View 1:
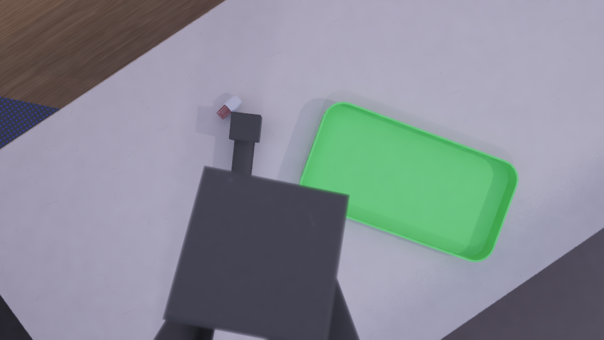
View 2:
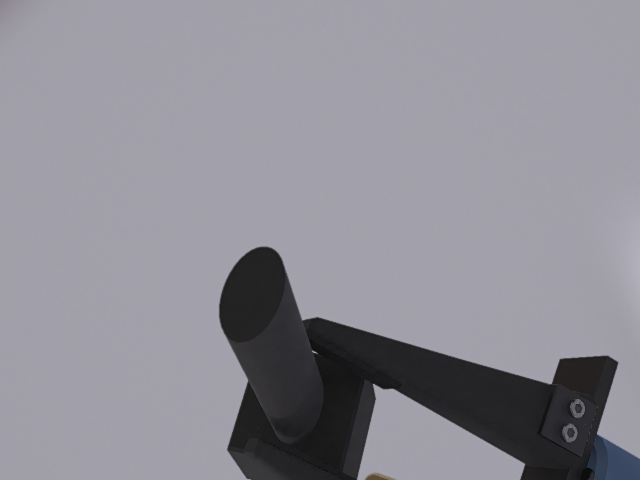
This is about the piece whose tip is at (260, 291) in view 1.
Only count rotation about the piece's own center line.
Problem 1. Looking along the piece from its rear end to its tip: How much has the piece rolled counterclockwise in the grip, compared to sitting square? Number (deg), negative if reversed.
-9.3

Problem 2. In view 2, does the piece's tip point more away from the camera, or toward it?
Toward

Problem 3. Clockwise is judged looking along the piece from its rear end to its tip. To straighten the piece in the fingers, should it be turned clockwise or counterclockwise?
Counterclockwise

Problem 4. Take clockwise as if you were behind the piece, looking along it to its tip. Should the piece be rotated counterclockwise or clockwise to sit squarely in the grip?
Counterclockwise
